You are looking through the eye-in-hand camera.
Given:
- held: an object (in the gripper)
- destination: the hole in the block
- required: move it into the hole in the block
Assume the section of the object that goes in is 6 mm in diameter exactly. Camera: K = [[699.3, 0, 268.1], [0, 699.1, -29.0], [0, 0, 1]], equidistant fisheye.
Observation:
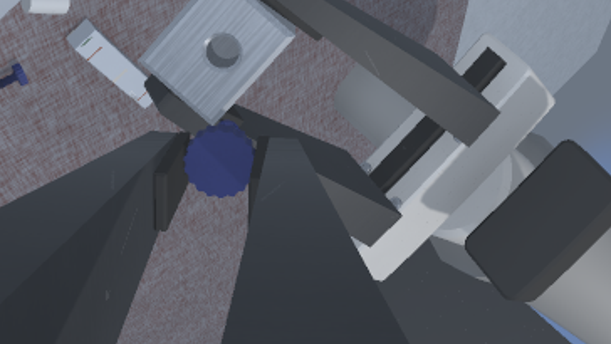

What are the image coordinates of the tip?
x=227, y=131

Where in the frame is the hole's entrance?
x=222, y=52

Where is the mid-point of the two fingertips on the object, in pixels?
x=223, y=158

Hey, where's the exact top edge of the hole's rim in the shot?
x=222, y=36

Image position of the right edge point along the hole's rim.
x=238, y=52

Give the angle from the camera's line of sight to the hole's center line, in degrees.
12 degrees

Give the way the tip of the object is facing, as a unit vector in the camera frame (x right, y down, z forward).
[0.01, -0.06, 1.00]

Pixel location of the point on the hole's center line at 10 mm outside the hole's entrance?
x=217, y=61

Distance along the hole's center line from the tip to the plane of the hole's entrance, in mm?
Hard to tell when looking along the axis: roughly 0 to 4 mm. A look from the side would settle it.

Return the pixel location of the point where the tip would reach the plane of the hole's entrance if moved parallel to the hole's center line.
x=227, y=131

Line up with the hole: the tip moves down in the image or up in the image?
Up

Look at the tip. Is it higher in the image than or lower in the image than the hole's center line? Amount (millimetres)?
Lower, 18 mm

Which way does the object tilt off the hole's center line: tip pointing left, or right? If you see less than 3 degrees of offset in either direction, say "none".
none
